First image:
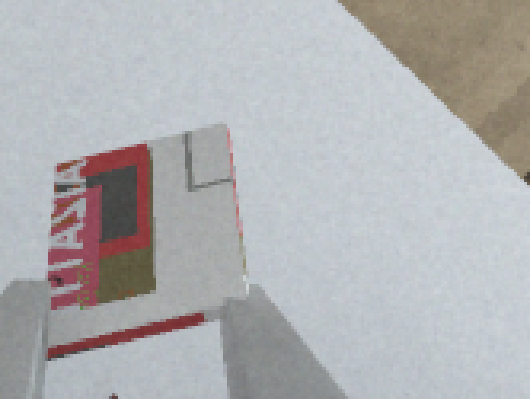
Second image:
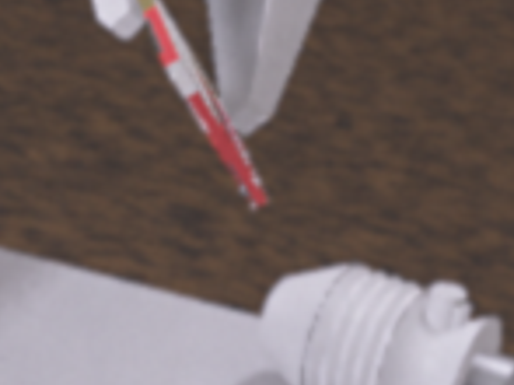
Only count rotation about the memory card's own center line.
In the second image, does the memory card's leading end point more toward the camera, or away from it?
Toward

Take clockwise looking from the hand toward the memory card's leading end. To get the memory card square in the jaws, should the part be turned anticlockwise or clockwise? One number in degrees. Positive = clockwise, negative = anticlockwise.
18

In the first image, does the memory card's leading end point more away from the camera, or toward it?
Away
